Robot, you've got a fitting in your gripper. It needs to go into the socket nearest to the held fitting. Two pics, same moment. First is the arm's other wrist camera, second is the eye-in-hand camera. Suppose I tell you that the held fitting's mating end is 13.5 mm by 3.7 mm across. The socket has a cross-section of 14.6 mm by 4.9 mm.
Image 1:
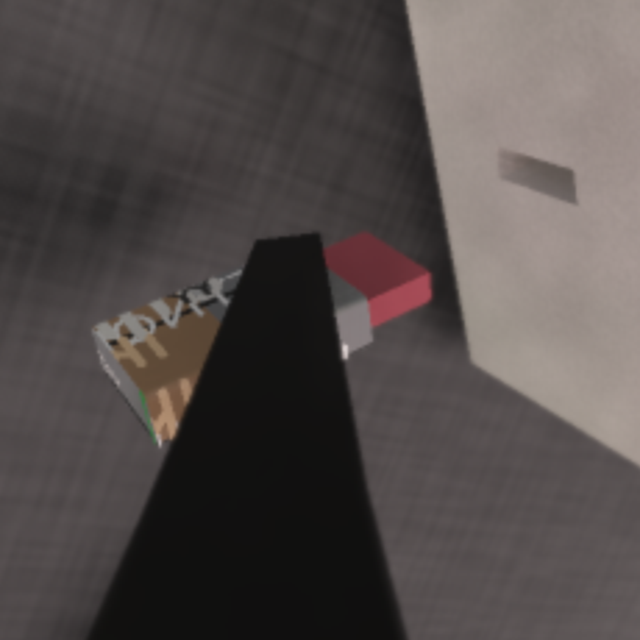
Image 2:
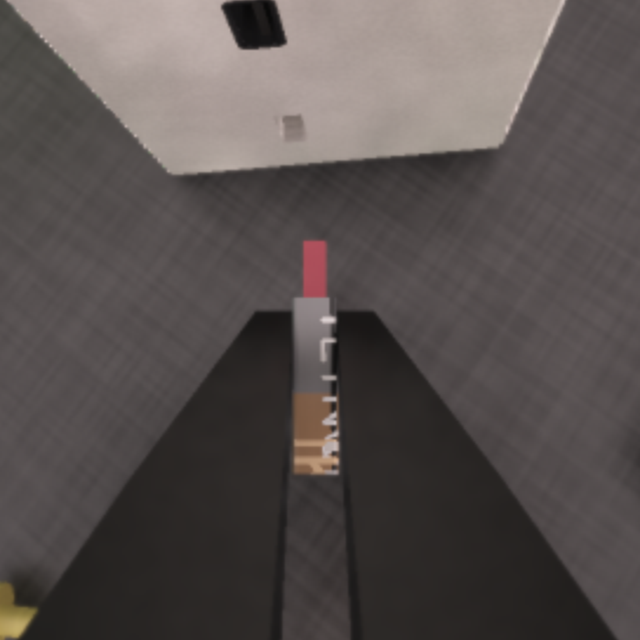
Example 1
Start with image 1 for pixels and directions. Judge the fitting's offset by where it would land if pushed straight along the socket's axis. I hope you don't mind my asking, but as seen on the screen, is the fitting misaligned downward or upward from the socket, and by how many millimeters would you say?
Downward, 2.3 mm
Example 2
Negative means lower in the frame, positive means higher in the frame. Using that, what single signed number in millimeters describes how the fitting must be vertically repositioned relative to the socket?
+2.3 mm
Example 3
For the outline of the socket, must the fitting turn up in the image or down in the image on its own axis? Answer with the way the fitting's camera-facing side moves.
up
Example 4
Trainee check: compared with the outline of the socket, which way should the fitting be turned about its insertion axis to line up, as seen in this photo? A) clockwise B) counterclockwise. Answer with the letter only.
B
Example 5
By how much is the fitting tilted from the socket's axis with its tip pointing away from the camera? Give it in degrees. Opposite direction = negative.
2
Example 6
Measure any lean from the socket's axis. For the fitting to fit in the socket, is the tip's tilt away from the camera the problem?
Yes
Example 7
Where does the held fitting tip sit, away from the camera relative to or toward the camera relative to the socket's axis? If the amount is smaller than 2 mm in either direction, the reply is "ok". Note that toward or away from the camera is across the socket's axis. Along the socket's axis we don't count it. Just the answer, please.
ok
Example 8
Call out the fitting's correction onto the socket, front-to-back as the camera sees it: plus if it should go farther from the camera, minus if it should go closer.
-1.5 mm
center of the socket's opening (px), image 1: (534, 174)
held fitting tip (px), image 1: (398, 263)
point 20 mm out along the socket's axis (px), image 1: (408, 237)
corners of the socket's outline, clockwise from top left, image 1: (494, 145), (573, 170), (577, 205), (499, 178)
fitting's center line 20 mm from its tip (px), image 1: (254, 327)
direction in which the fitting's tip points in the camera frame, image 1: [0.86, -0.37, 0.36]
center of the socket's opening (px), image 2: (292, 129)
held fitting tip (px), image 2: (314, 247)
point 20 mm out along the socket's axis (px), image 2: (298, 236)
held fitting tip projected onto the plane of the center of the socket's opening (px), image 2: (307, 128)
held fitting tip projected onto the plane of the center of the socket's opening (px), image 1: (536, 193)
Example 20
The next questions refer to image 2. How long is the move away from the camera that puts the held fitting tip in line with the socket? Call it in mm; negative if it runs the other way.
0.2
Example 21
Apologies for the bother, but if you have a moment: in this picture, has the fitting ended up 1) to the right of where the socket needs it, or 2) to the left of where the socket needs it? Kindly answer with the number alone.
1
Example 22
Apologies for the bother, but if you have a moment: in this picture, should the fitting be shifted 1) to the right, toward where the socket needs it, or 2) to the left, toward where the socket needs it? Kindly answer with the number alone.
2
